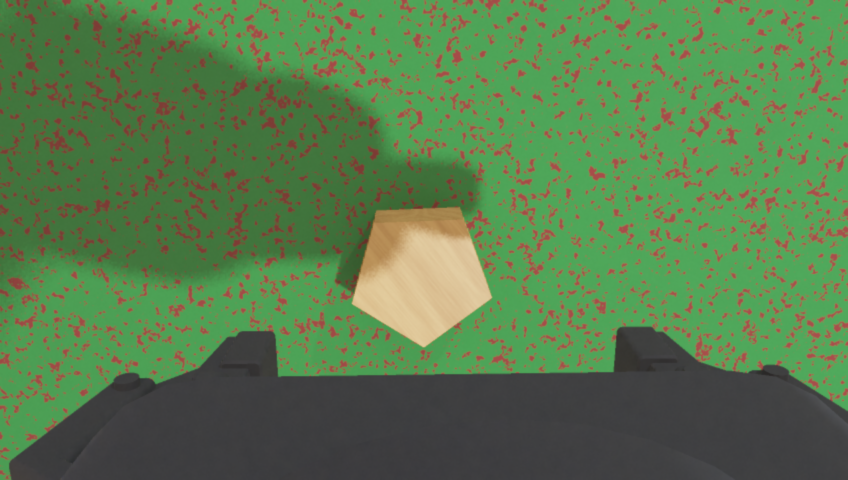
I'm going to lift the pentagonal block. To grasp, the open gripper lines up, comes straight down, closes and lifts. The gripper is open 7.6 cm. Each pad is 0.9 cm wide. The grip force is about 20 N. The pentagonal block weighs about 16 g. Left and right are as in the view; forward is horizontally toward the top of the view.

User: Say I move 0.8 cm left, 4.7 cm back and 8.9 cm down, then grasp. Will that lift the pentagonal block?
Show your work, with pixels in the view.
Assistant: Open fingertips: [306, 366] and [513, 363]
Their height above the table: 0.7 cm
Way in: clear.
Between the pads: nothing. They close 0.7 cm to the side of it.
Answer: No

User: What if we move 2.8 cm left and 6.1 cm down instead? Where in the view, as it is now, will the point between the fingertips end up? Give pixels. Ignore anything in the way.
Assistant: [344, 267]

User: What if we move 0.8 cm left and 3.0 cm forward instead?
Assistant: [408, 223]

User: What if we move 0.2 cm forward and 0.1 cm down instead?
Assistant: [446, 342]
